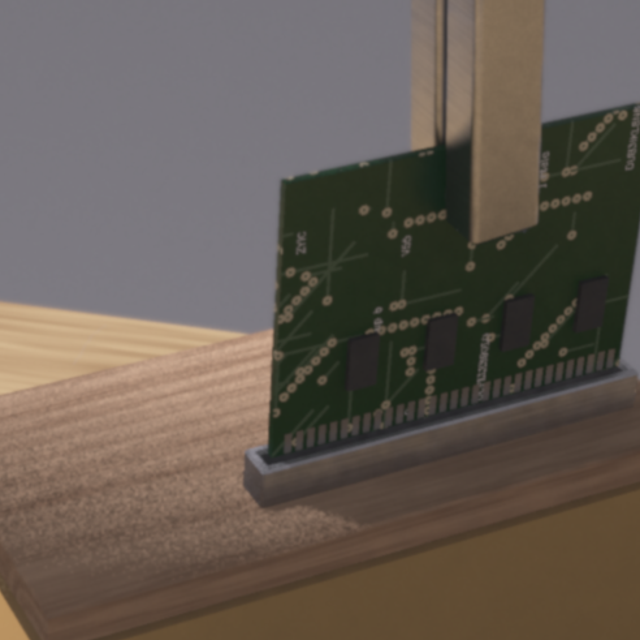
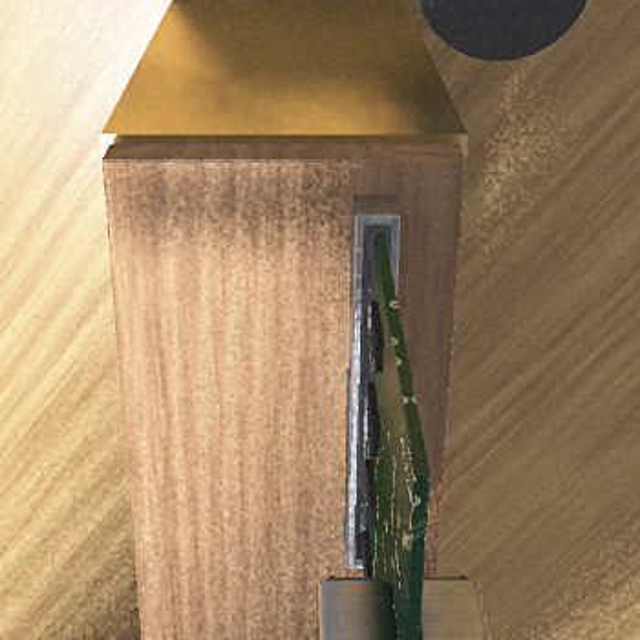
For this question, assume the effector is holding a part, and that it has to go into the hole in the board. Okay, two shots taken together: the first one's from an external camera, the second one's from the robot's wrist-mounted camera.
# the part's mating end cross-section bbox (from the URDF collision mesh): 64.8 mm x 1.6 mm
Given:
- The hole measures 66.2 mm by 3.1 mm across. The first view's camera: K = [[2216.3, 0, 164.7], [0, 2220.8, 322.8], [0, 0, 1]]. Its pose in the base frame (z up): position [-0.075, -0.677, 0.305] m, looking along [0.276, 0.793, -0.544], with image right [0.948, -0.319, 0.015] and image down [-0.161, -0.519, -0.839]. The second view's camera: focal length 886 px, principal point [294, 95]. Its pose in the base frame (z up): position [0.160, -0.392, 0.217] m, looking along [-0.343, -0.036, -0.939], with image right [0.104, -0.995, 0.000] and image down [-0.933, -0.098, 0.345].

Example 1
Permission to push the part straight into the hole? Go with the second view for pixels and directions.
Yes. It's lined up and straight, so push it straight in.
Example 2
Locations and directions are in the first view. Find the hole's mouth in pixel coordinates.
[447, 409]
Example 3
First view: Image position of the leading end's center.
[448, 408]
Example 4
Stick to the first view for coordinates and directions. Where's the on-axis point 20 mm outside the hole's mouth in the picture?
[458, 304]
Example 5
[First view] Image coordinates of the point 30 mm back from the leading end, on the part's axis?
[464, 249]
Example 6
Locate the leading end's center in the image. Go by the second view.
[372, 408]
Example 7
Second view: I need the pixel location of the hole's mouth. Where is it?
[371, 408]
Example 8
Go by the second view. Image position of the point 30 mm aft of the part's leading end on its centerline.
[390, 563]
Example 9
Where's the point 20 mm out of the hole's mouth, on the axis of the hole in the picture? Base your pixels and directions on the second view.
[382, 503]
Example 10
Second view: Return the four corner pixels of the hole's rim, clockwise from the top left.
[367, 227], [388, 227], [374, 562], [356, 562]
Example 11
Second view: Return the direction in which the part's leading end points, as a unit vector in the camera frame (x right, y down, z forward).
[0.00, -0.35, 0.94]
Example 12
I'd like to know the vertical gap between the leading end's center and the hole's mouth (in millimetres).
0 mm
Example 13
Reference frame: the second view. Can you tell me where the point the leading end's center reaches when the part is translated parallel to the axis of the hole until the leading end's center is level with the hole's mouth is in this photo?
[371, 407]
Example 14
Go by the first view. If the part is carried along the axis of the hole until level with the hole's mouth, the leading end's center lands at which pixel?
[448, 409]
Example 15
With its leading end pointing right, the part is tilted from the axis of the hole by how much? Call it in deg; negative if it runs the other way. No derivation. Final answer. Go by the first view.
0
